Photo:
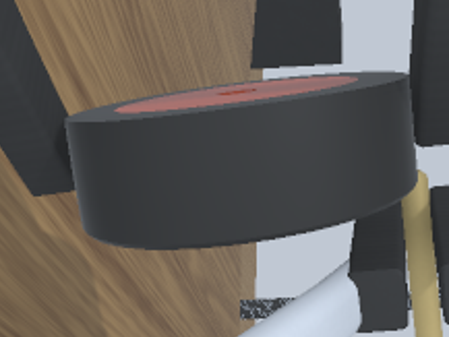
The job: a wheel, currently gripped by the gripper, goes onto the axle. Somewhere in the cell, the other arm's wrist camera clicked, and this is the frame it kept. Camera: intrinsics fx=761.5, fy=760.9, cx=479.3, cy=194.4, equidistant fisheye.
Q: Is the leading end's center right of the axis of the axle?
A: No
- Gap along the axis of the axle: 2.5 mm
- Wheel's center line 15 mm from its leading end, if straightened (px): (237, 100)
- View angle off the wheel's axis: 78.1°
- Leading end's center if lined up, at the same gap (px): (411, 157)
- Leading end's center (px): (249, 200)
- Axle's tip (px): (412, 171)
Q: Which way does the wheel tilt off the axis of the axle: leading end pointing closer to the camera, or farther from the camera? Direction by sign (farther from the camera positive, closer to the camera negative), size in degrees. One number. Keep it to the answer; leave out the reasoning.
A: +0.4
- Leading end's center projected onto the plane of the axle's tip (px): (252, 216)
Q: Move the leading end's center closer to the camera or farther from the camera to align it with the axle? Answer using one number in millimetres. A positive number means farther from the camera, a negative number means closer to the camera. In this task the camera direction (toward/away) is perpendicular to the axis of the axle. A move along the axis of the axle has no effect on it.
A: +20.6
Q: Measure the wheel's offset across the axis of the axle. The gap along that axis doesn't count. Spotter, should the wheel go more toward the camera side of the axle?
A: No
